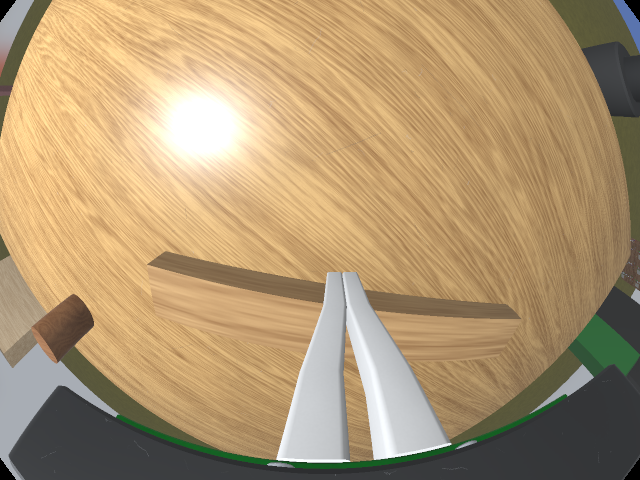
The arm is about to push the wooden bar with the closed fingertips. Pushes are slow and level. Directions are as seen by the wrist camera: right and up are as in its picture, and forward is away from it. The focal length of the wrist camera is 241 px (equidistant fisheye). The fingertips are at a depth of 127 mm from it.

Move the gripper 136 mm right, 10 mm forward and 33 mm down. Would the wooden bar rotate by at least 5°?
No

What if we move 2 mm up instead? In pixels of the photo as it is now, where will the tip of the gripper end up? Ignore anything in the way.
(342, 279)

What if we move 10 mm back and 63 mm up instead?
(343, 160)
